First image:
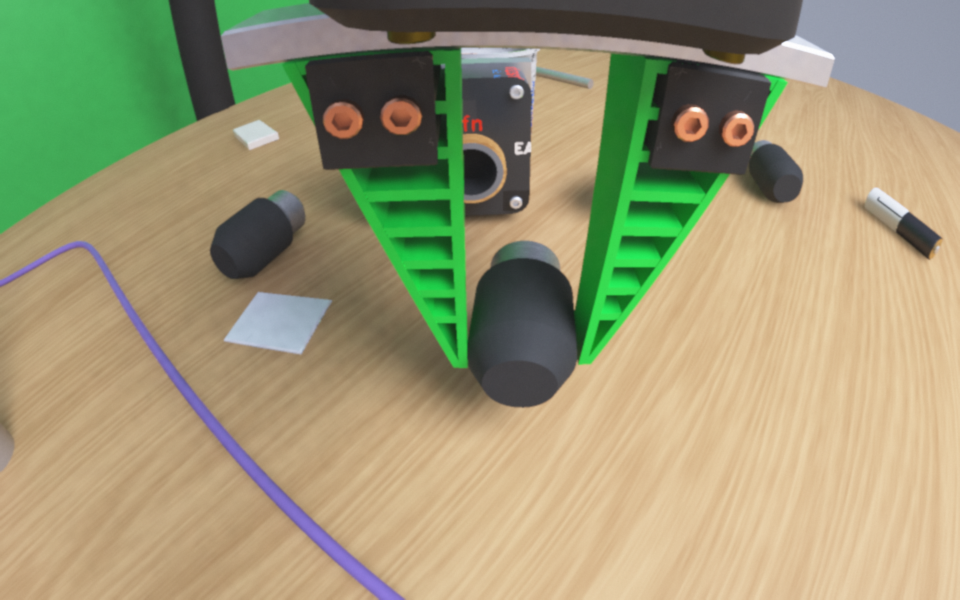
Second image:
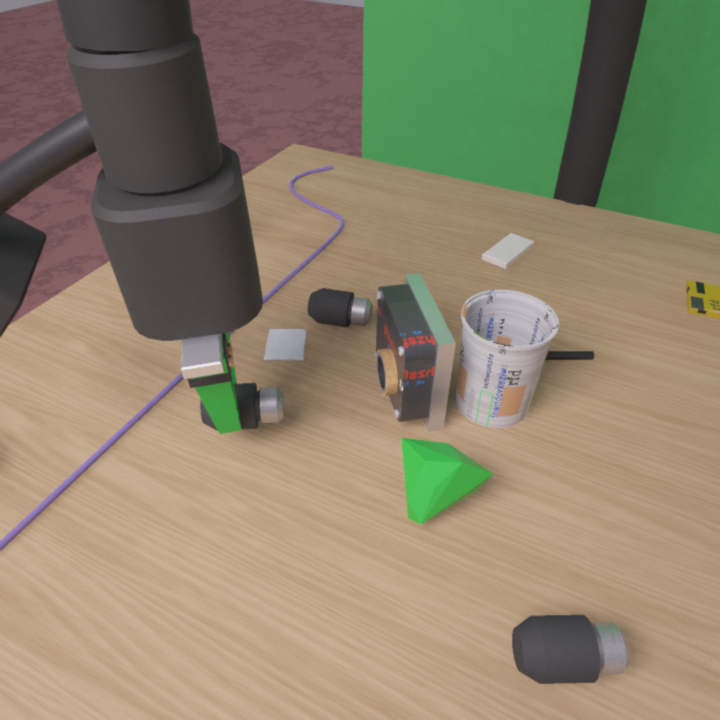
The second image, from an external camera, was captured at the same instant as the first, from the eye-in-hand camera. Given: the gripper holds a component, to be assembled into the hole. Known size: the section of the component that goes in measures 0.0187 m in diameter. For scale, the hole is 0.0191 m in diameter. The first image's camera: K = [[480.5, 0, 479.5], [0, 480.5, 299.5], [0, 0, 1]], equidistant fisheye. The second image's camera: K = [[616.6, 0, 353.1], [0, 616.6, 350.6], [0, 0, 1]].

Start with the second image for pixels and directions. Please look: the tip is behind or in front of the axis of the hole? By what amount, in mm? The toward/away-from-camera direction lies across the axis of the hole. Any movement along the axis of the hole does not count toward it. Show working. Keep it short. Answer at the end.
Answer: The second image: tip at (283, 404), hole at (381, 372)
The first image: tip at (525, 263), hole at (471, 172)
Let g be the gap along the axis, d the offset away from the second image's camera, and s the offset downward in the second image
s ≈ 10.0 mm
In the second image it looks 53.3 mm out along the axis: 0.98 g + 0.19 d = 53.3
In the first image it looks 14.3 mm across the axis (right is positive): -0.7 d + 0.71 s = 14.3
Solving: g = 56.4 mm, d = -10.3 mm
Answer: in front, 10.3 mm

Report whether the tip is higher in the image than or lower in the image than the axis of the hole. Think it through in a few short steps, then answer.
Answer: Tip at (283, 404), hole at (381, 372)
Gap along the axis ≈ 56.3 mm
Pushed straight in, it lands at (387, 390)
Its miss has a component of 18.3 px toward the bottom of the picture
Scale that way ≈ 1.83 px/mm
Offset = 18.3 / 1.83 = 10.0 mm
Answer: lower

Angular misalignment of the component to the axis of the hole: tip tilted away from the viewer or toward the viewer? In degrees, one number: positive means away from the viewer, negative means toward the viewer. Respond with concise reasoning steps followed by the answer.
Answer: If it were straight, the component would be seen about 88° from end-on
It's seen about 94° from end-on
Its tail end leans 94 - 88 = 6° away from the viewer, so its tip points toward the viewer
Answer: -6

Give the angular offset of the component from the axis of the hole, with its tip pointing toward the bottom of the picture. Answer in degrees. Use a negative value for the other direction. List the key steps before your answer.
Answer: Tip at (283, 404)
30 mm back along its center line: (225, 407)
If it were straight, that would be at (225, 411)
The difference has a component of 4.5 px toward the top of the picture
At about 1.92 px/mm, that's 4.5 / 1.92 = 2.3 mm
Its tail end leans asin(2.3 / 30) = 4° that way, so its tip points toward the bottom of the picture
Answer: +4
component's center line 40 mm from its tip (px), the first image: (520, 379)
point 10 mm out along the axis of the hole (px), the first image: (471, 185)
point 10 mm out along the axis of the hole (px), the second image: (363, 374)
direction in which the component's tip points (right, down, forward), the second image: [1.00, -0.05, 0.06]
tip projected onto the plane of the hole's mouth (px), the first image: (510, 171)

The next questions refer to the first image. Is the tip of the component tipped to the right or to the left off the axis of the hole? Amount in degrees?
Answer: right, 7 deg

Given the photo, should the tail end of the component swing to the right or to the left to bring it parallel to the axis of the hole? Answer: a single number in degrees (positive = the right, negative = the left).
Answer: +7
